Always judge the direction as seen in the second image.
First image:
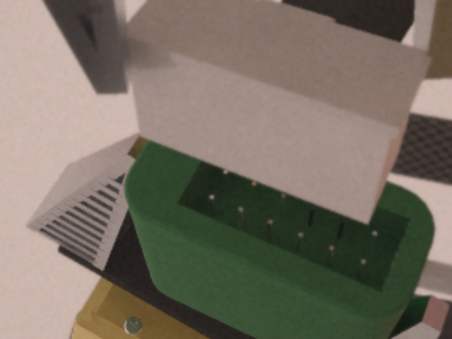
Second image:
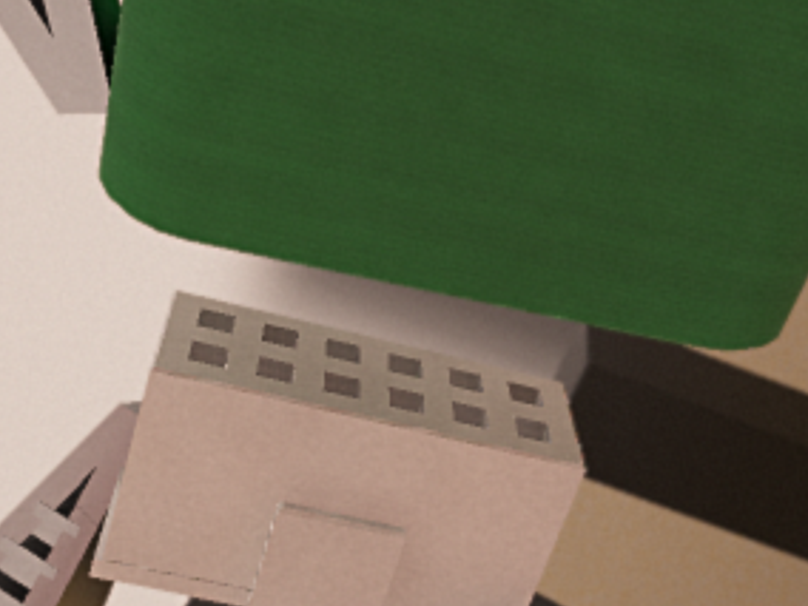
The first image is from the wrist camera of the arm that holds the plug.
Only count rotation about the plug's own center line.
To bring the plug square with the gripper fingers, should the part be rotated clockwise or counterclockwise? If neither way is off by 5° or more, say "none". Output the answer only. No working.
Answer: Clockwise
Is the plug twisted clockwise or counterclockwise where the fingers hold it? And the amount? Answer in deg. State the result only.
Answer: Counterclockwise, 28°
